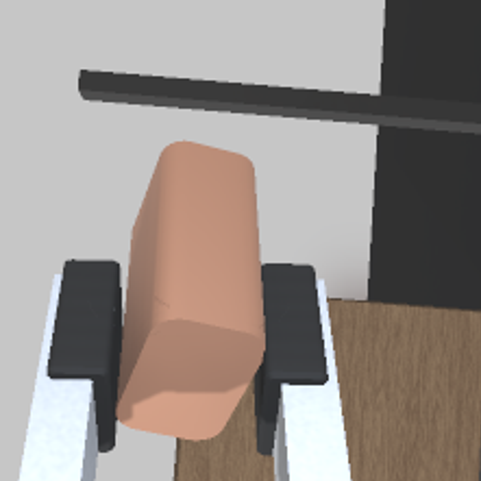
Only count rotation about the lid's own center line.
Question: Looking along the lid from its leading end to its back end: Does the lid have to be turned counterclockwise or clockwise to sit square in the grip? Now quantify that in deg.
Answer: 16° clockwise

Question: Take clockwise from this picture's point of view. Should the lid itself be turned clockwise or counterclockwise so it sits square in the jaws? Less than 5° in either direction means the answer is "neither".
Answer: counterclockwise

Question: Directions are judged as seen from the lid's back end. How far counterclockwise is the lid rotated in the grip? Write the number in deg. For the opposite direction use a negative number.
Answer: -16

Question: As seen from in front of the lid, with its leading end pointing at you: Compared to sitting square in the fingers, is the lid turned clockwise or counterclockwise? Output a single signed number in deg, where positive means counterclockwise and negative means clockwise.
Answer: 16
